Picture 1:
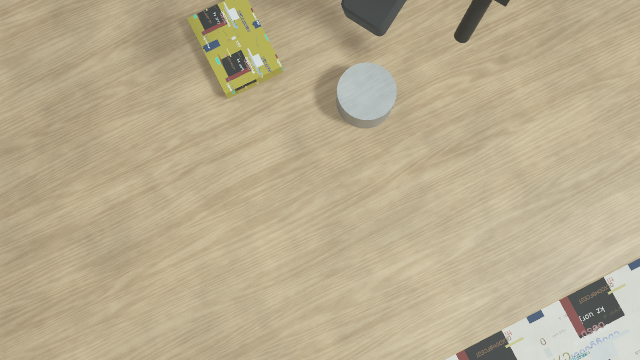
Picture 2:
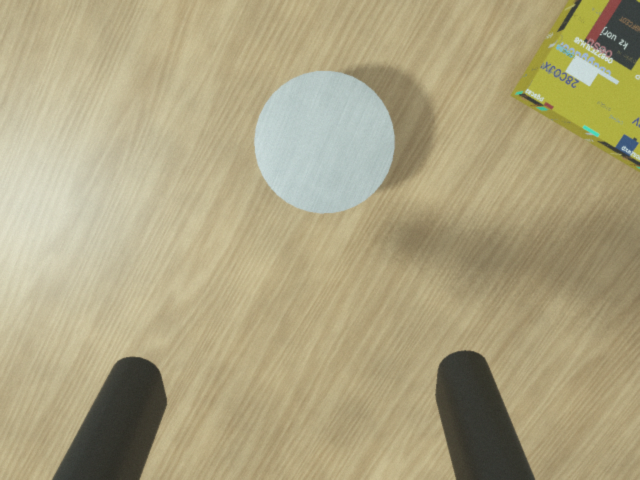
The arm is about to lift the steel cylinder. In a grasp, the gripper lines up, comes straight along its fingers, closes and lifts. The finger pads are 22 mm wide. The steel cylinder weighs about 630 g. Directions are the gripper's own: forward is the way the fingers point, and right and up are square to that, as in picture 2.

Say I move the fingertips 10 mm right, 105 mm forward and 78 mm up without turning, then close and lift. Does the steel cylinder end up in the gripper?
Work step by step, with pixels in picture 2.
Open fingertips: [232, 33] and [423, 27]
Their height above the table: 34 mm
Way in: clear.
Between the pads: nothing. They close 4 mm to the side of it.
Answer: No

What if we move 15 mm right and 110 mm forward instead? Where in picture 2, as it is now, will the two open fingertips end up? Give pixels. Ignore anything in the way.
[265, 211] and [423, 207]

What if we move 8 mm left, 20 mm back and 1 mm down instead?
[109, 447] and [415, 443]

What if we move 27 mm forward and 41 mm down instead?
[206, 416] and [411, 412]
